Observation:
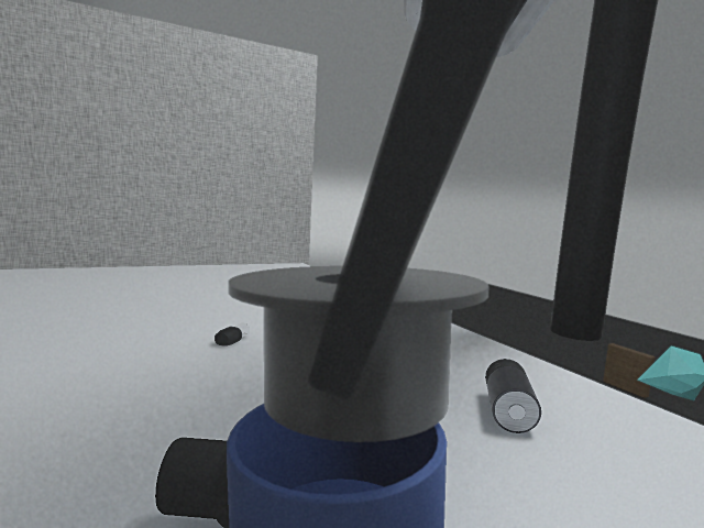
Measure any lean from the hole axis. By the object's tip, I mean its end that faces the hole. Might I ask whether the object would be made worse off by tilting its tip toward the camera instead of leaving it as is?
Yes
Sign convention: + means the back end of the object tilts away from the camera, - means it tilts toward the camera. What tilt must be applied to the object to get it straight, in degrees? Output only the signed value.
-2
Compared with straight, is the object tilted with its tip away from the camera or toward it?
It's tilted with its tip toward the camera.
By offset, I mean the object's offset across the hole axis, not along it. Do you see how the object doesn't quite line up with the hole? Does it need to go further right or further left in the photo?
It needs to go further left.
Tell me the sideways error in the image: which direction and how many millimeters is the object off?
Right, 3.9 mm
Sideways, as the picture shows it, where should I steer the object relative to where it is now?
Further left
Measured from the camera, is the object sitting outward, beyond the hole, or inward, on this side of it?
Outward
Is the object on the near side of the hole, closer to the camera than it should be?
No
